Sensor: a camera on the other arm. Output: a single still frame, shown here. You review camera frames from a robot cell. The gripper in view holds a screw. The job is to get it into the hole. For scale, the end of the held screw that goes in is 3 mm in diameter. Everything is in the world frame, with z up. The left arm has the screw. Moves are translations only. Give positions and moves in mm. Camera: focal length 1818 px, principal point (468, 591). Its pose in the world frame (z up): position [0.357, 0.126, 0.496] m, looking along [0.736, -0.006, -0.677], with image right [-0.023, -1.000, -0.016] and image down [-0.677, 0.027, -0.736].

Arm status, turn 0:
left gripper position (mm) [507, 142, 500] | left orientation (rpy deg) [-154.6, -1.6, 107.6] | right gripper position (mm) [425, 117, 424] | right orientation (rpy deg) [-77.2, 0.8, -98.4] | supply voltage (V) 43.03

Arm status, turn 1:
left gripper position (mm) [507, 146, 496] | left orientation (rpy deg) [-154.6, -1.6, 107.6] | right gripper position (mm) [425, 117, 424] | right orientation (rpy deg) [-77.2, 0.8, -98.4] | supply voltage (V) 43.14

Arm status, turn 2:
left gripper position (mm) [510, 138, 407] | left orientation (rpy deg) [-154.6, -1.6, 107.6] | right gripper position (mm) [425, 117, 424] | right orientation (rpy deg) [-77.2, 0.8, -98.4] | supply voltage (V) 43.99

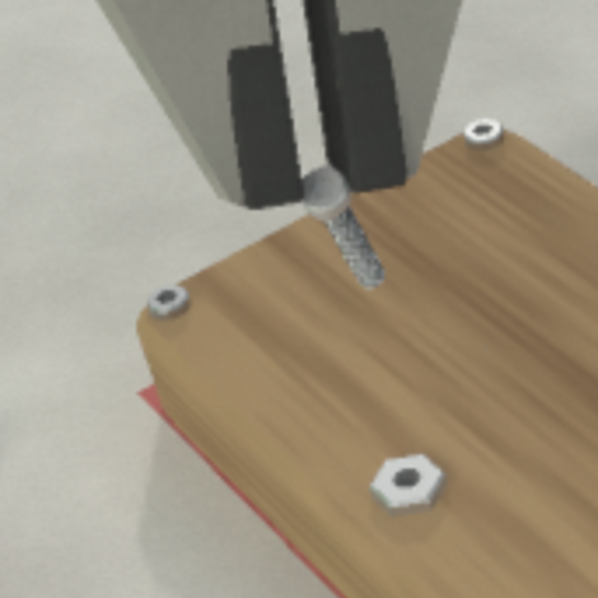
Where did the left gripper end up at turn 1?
[507, 146, 496]

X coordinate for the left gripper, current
510 mm

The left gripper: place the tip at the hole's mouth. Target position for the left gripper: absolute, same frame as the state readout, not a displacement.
[511, 135, 379]

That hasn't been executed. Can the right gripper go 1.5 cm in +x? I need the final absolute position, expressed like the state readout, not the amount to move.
[440, 117, 424]
